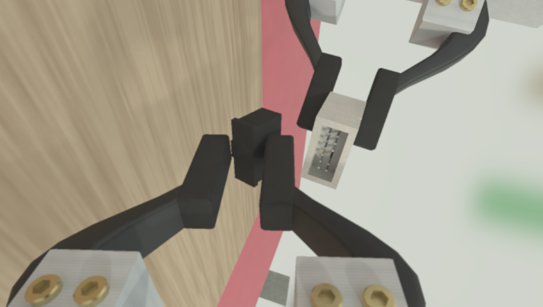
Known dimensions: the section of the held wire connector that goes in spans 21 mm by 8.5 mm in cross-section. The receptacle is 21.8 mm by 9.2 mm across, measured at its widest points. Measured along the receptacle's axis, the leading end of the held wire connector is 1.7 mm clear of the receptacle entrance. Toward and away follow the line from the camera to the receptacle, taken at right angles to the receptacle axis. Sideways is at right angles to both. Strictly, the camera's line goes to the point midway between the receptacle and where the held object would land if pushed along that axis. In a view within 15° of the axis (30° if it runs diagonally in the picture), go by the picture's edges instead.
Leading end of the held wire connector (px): (271, 137)
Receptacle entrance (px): (326, 155)
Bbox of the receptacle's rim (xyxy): [307, 124, 348, 182]
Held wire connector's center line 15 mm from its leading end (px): (243, 154)
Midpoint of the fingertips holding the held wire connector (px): (248, 147)
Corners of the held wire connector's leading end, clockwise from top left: (262, 107), (282, 113), (280, 165), (262, 158)
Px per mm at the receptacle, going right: 2.9
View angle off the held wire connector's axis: 46°
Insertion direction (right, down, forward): [0.36, -0.52, 0.78]
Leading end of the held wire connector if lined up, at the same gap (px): (325, 157)
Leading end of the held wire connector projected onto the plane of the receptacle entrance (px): (273, 135)
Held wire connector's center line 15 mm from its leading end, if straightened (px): (255, 159)
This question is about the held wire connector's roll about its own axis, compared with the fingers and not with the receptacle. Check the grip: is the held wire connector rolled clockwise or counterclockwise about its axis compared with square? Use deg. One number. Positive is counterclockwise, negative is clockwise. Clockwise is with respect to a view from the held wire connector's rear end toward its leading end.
-2
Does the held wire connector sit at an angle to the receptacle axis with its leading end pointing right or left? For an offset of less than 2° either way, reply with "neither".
Right
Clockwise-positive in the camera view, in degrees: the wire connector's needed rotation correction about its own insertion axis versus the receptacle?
9°
